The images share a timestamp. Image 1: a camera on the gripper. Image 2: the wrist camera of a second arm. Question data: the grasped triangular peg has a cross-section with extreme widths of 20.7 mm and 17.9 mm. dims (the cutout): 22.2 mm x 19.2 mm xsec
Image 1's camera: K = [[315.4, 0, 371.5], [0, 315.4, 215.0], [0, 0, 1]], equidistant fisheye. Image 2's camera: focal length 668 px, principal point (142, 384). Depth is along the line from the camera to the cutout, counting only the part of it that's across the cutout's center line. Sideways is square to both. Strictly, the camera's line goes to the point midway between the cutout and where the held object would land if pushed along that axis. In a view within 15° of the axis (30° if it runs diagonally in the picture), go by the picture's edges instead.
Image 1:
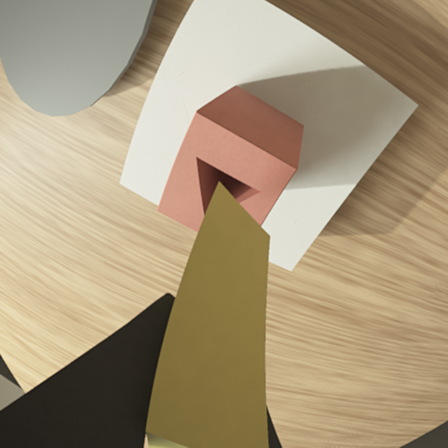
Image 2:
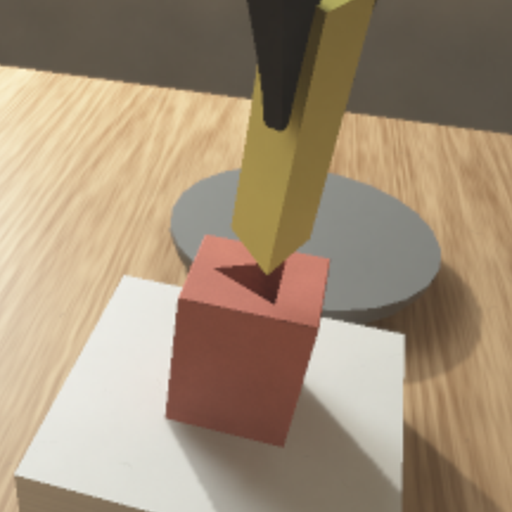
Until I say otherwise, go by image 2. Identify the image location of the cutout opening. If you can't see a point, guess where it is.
(257, 277)
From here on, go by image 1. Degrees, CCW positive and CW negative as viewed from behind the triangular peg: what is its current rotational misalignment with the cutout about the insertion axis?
-23°
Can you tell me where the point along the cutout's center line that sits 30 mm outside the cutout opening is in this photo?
(188, 253)
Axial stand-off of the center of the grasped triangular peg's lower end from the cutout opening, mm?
14 mm
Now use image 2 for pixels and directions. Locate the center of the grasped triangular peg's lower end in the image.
(269, 246)
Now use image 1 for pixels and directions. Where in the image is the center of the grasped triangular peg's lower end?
(229, 221)
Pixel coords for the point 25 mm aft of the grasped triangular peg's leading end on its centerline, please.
(212, 290)
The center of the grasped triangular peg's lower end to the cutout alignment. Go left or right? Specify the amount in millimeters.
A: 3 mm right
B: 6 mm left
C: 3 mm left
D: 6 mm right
B
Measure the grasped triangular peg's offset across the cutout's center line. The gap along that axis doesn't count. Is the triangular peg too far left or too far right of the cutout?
right
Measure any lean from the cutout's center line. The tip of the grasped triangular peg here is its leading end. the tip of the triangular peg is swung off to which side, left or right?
left
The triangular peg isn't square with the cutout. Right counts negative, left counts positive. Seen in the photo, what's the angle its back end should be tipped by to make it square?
3°
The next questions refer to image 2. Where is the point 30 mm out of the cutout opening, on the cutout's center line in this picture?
(278, 176)
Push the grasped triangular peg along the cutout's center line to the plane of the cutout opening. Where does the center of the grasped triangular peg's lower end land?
(259, 291)
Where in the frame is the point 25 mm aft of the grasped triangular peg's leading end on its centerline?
(289, 156)
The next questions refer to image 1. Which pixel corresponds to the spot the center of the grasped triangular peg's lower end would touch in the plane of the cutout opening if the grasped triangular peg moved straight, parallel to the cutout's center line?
(239, 196)
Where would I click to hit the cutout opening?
(219, 191)
